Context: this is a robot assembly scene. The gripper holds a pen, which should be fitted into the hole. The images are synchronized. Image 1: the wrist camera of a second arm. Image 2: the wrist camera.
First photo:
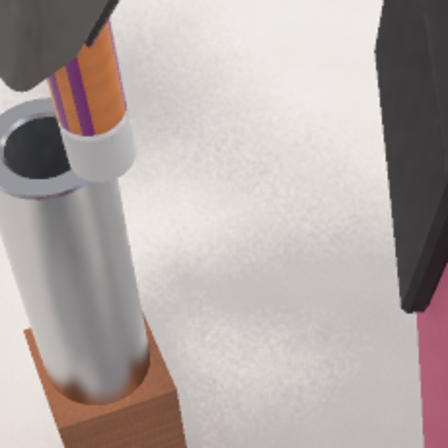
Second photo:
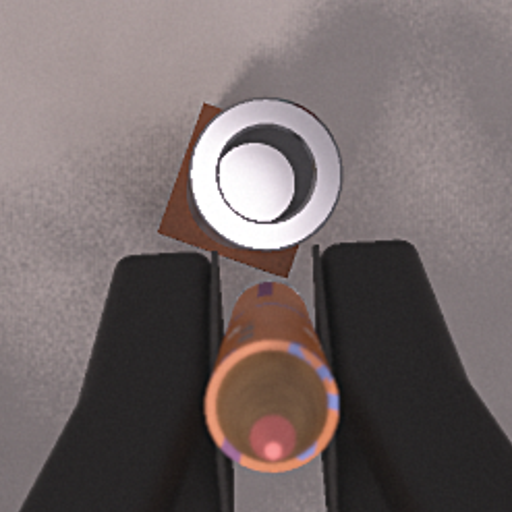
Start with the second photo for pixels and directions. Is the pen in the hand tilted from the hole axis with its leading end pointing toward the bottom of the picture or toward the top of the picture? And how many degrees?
1.5° up
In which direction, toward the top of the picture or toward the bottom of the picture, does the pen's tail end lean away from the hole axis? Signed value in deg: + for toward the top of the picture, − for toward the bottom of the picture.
-1.5
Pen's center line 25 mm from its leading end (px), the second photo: [270, 331]
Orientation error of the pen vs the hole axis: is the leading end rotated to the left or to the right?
Right
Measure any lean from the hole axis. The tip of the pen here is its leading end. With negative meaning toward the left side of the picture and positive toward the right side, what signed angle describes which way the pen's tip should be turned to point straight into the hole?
-3.2°
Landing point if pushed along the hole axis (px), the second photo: [264, 309]
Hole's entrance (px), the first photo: [43, 145]
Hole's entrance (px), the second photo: [266, 174]
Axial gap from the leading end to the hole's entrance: 11.5 mm
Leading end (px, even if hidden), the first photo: [103, 159]
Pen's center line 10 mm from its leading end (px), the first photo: [91, 107]
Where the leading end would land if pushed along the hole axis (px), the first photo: [114, 216]
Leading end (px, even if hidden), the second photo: [269, 313]
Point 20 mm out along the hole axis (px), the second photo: [276, 165]
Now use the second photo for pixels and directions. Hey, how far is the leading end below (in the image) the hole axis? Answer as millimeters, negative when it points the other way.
16.4
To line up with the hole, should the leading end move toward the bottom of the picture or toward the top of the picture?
Up
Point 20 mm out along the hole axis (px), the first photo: [19, 40]
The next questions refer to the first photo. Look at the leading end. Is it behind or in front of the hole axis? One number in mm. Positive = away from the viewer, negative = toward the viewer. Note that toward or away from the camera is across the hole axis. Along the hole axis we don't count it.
-14.7
